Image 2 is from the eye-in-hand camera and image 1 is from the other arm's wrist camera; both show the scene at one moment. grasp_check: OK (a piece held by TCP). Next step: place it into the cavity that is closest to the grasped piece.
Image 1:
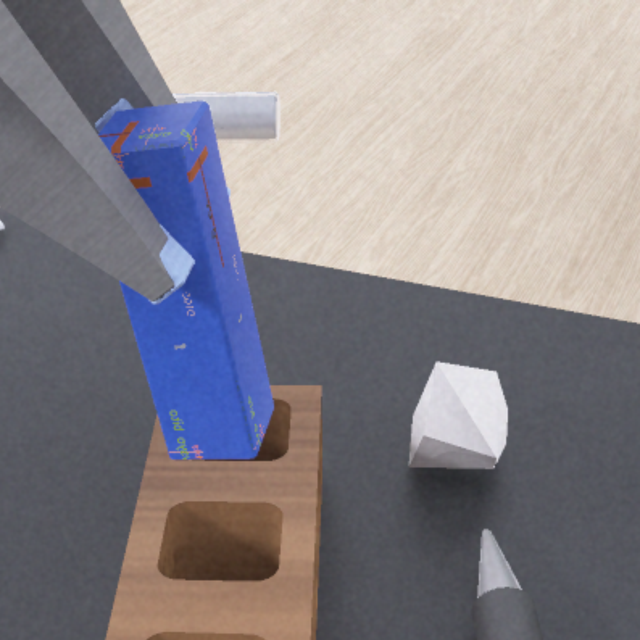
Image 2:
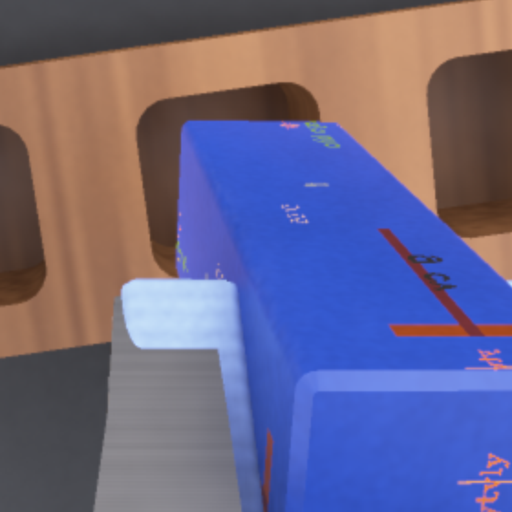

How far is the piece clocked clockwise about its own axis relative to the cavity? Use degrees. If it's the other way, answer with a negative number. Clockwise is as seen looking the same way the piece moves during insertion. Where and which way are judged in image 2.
9

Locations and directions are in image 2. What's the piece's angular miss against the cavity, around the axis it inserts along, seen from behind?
9 degrees clockwise

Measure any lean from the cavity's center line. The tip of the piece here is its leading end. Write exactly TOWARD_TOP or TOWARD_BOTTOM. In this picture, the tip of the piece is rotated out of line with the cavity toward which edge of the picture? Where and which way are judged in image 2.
TOWARD_TOP

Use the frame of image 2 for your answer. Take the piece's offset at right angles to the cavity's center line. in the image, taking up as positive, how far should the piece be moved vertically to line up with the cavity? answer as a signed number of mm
-1.7 mm

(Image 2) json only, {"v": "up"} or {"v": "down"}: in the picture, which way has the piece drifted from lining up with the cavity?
{"v": "up"}

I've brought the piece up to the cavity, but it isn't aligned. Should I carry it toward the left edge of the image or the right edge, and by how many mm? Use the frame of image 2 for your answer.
The right edge, 1.2 mm

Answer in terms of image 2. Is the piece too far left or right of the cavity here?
left
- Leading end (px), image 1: [223, 434]
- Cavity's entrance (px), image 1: [221, 539]
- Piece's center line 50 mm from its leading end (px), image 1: [163, 196]
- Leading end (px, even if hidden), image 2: [256, 197]
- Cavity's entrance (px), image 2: [234, 182]
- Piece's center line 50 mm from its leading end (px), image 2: [380, 411]
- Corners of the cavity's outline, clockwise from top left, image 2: [131, 103], [315, 77], [335, 258], [156, 283]
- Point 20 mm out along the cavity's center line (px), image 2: [258, 204]
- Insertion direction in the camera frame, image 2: [-0.04, -0.18, 0.98]
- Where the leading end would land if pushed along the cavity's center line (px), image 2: [226, 169]
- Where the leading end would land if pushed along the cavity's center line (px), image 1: [230, 536]
